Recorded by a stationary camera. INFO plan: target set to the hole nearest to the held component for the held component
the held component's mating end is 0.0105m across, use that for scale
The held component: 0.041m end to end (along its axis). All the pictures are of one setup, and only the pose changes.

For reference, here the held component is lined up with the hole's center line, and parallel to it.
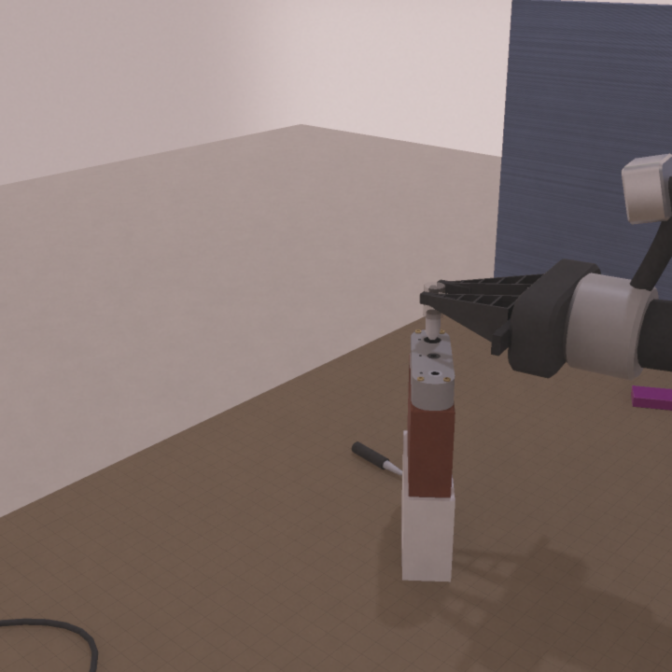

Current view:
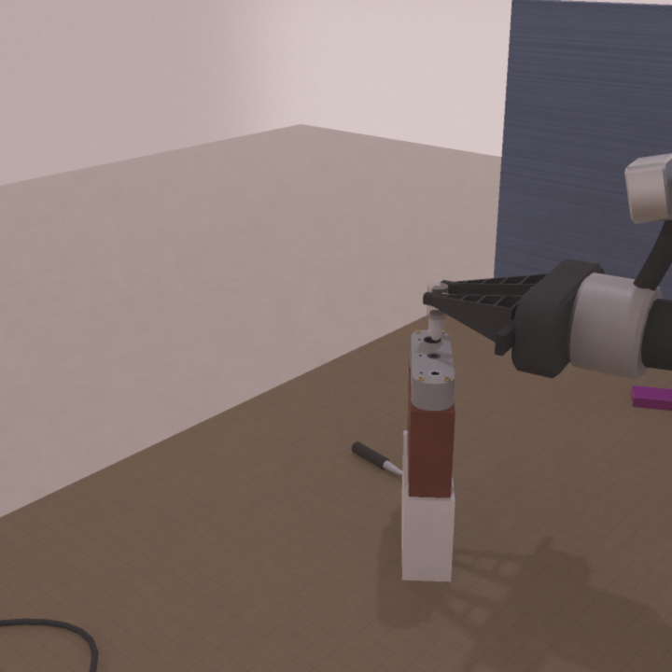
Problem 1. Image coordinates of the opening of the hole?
(432, 339)

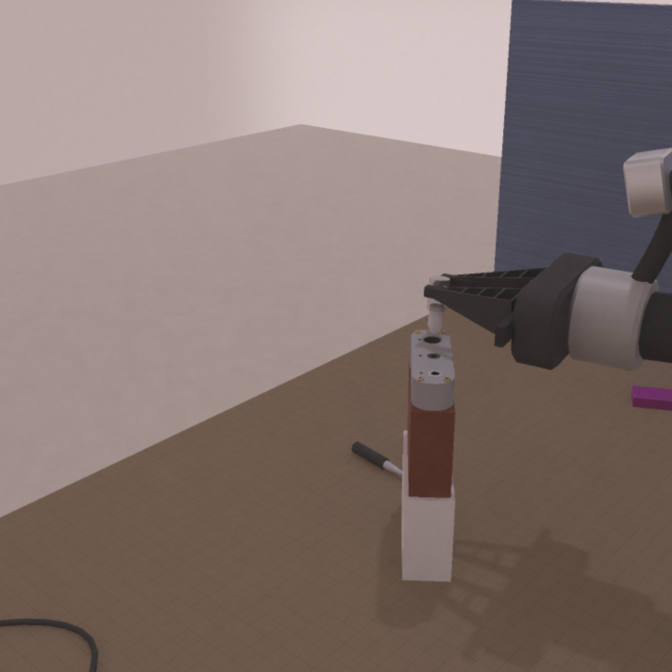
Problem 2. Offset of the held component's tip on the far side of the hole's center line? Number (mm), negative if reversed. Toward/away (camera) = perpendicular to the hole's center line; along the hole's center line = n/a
+7.2
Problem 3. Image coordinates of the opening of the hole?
(432, 339)

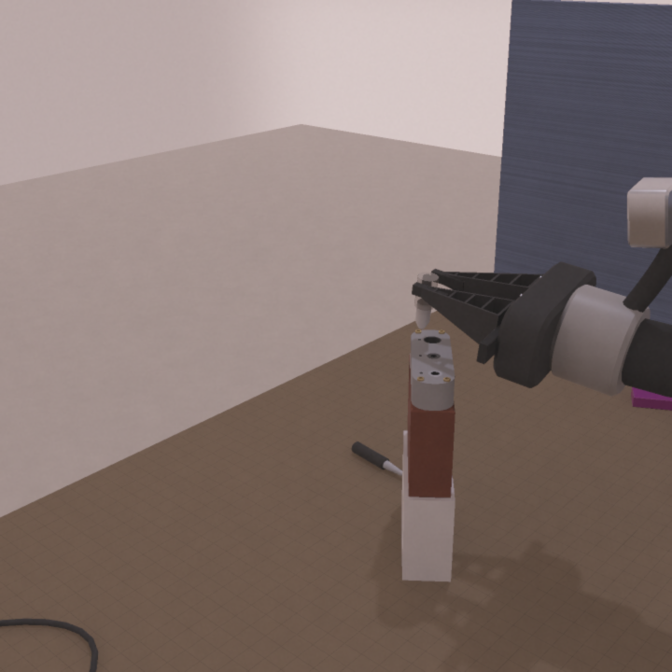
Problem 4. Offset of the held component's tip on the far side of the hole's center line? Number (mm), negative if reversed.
+0.8
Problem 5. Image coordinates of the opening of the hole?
(432, 339)

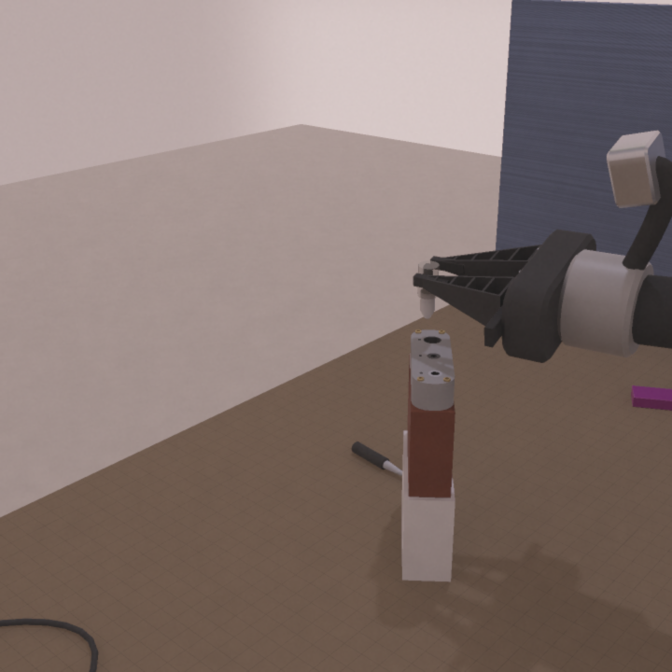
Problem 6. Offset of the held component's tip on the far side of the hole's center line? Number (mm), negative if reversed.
+3.1
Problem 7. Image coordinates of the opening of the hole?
(432, 339)
